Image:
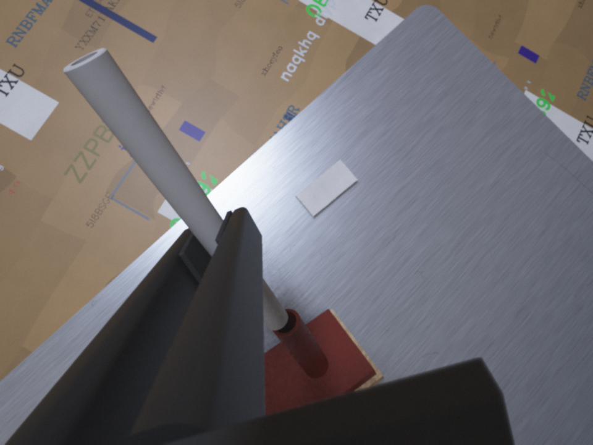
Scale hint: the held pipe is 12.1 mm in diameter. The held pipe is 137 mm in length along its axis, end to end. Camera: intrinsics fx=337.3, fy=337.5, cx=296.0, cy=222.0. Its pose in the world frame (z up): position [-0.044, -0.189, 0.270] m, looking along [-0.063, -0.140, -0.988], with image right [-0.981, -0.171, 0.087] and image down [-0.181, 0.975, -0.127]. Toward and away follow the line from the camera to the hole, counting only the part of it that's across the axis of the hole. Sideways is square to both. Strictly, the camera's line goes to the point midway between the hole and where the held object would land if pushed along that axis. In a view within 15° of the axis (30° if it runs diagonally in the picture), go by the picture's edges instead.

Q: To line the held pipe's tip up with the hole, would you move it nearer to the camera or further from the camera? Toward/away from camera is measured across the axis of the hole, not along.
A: Further
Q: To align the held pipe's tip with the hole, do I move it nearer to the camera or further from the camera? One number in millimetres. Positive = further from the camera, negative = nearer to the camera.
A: 6
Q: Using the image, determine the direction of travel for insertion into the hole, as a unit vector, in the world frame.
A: [-0.48, 0.51, -0.71]
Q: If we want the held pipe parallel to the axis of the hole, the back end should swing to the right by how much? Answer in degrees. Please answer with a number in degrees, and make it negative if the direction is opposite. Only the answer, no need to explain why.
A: 0
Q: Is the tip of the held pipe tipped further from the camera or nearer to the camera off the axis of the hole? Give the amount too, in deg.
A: 0°
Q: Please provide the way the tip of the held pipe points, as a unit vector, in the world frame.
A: [-0.48, 0.51, -0.71]
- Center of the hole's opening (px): (285, 322)
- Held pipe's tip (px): (277, 319)
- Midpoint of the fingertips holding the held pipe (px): (223, 233)
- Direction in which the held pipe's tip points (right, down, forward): [0.32, 0.68, 0.66]
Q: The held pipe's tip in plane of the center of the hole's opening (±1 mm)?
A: No
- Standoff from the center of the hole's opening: 14 mm
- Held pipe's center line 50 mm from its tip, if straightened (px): (234, 261)
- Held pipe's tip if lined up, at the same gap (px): (276, 309)
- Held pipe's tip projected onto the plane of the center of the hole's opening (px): (286, 331)
